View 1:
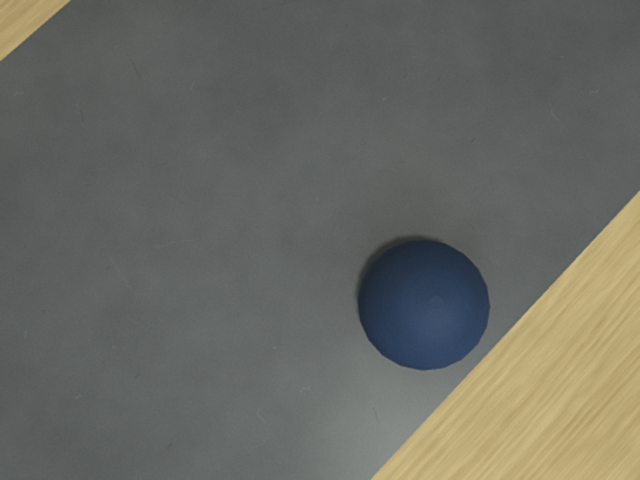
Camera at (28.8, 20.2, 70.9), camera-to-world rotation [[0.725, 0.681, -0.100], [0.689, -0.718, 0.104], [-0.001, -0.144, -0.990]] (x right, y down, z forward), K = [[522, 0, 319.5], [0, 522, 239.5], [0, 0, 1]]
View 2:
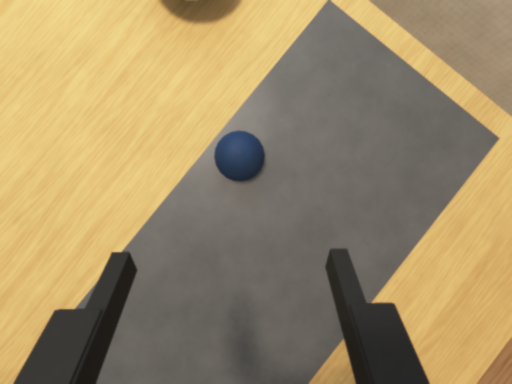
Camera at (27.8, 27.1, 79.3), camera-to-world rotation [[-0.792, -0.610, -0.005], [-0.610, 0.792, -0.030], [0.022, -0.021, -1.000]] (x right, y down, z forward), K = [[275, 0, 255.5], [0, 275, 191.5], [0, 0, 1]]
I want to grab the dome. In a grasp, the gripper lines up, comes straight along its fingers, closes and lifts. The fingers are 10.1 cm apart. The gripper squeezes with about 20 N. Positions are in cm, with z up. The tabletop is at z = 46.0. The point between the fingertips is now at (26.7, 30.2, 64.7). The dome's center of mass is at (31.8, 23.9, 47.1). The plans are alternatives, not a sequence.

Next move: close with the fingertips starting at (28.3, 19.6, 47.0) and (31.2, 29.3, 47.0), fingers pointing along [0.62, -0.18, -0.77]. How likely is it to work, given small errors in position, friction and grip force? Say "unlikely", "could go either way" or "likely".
unlikely

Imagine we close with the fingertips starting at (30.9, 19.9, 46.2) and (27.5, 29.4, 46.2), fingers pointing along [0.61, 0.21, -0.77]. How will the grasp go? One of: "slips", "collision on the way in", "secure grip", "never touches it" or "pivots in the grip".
collision on the way in
